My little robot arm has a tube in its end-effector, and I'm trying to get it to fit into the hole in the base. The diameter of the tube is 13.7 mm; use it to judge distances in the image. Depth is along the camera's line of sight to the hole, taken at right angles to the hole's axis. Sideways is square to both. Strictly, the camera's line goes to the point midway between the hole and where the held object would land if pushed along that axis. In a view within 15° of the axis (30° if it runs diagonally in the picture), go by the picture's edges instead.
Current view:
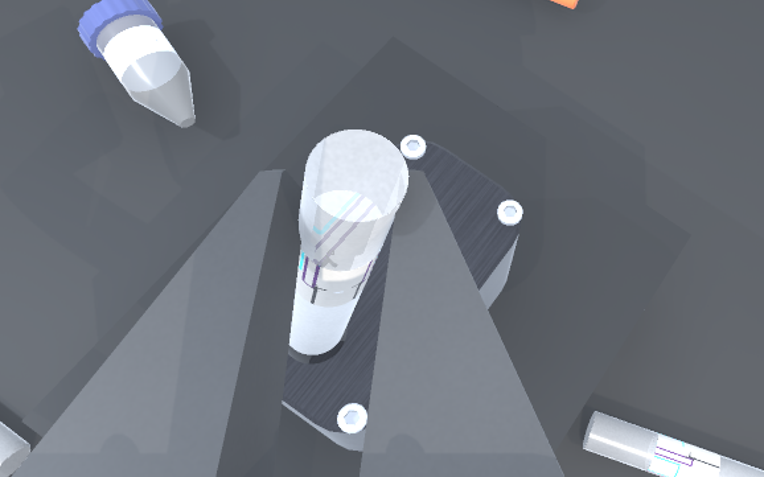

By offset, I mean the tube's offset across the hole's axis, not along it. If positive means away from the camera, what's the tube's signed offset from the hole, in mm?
+0.7 mm

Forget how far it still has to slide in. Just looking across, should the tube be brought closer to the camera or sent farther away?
closer

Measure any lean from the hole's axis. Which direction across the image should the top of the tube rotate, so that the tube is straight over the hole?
Left
